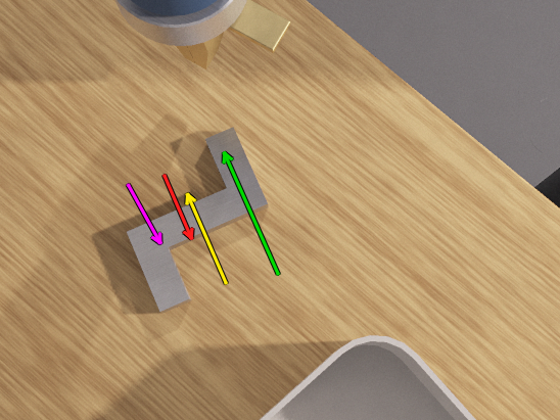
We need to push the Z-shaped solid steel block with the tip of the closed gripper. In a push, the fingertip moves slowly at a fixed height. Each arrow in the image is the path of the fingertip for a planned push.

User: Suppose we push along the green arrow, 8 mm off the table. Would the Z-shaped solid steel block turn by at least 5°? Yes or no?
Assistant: Yes
